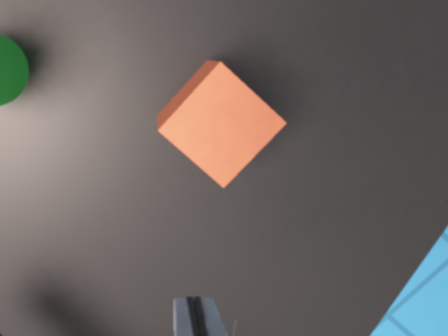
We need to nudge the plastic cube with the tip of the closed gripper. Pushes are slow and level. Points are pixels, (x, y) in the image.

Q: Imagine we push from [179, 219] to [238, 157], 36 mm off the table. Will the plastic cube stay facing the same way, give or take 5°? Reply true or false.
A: false
